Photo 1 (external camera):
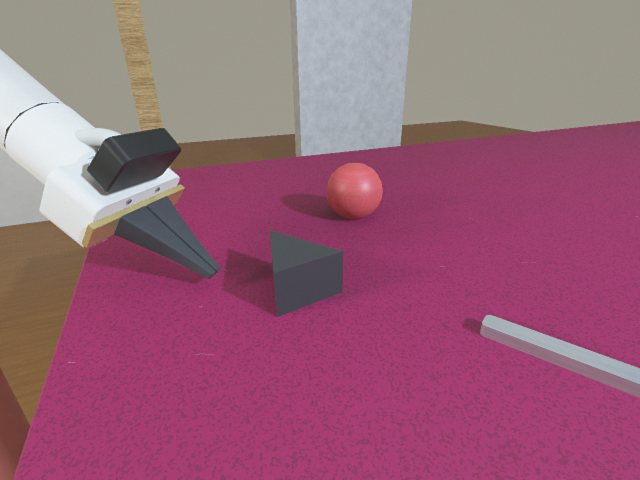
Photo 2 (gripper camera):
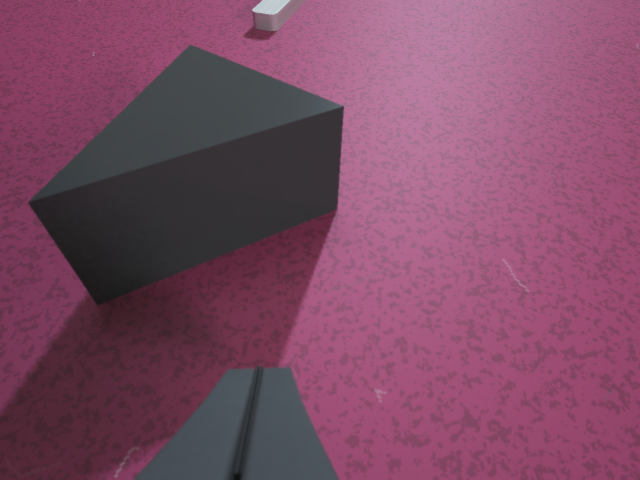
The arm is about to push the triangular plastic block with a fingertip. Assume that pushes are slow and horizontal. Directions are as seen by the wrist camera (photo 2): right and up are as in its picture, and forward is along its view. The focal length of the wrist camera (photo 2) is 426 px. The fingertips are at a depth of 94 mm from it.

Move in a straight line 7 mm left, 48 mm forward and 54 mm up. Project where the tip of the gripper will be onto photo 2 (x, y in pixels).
(260, 173)

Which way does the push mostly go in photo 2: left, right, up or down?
up

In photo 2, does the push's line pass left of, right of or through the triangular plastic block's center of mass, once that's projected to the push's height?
Right of it

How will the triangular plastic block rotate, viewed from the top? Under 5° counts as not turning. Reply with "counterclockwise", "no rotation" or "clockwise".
counterclockwise

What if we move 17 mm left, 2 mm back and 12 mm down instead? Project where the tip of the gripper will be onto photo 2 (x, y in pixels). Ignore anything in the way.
(180, 439)

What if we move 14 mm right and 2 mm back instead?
(321, 386)

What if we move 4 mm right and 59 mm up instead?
(279, 115)

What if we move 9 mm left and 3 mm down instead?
(220, 398)

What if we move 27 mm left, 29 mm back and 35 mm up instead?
(52, 215)
